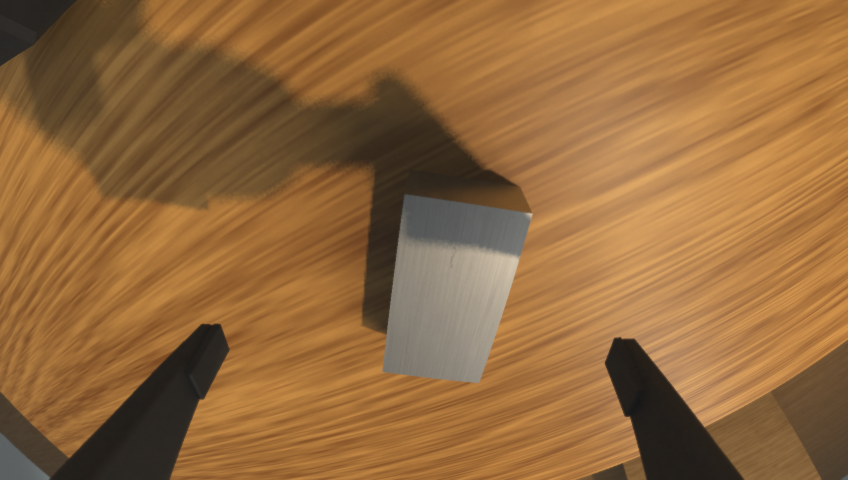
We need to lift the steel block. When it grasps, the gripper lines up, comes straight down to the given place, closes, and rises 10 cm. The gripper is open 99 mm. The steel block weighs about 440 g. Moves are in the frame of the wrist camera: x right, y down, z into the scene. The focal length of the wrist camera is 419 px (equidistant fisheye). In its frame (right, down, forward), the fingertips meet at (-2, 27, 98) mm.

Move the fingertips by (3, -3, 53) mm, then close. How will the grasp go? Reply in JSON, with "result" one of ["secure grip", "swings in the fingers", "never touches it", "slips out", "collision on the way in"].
{"result": "secure grip"}

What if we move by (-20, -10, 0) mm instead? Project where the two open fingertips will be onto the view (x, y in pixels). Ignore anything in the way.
(164, 296) and (537, 315)

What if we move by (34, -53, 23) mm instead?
(362, 147) and (669, 164)

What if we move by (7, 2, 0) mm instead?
(251, 344) and (632, 354)

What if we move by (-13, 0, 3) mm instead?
(192, 329) and (558, 348)
